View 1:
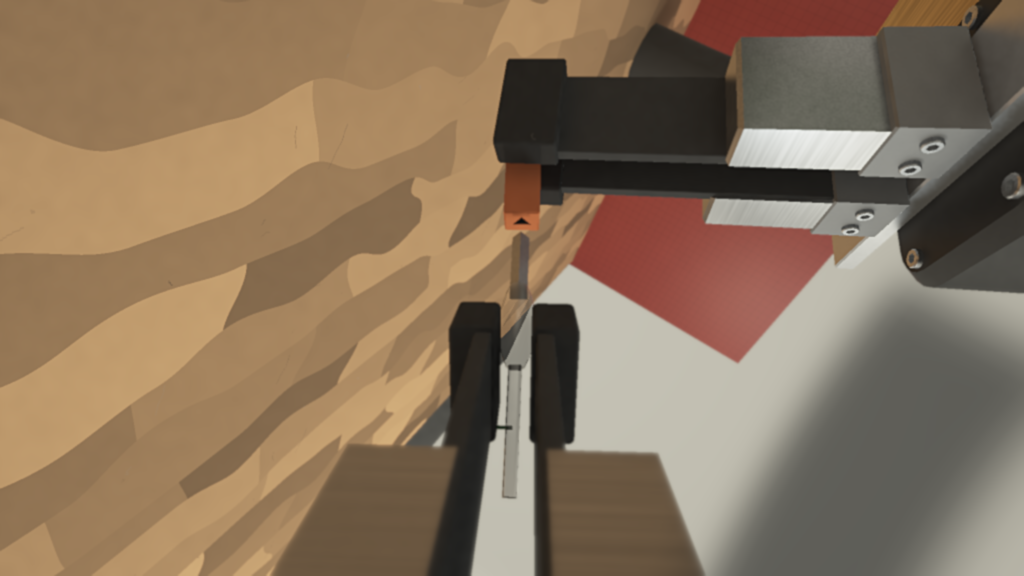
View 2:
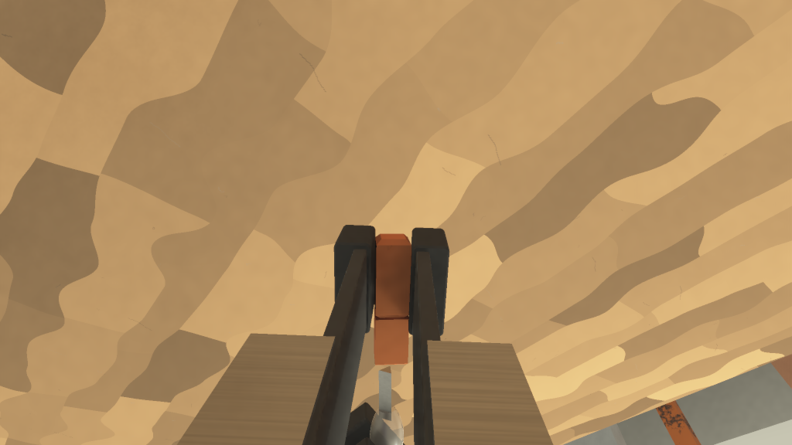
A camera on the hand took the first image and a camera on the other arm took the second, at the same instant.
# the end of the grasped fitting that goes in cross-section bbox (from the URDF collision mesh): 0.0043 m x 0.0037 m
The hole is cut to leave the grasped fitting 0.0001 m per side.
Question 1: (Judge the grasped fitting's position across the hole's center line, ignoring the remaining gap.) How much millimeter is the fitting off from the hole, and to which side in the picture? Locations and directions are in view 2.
1.0 mm to the left

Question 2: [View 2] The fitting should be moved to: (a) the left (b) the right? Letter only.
b
